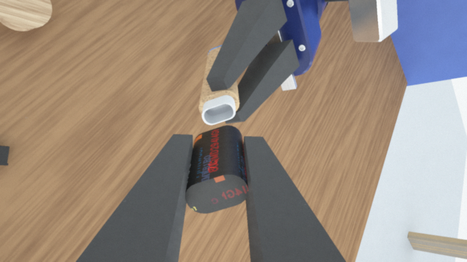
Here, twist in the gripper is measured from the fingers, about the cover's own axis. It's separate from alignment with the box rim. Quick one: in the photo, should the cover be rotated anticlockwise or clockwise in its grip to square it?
It should be rotated clockwise in its grip.
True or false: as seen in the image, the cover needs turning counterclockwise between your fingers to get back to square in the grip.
False
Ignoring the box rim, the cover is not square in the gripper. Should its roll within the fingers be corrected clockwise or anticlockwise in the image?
Clockwise
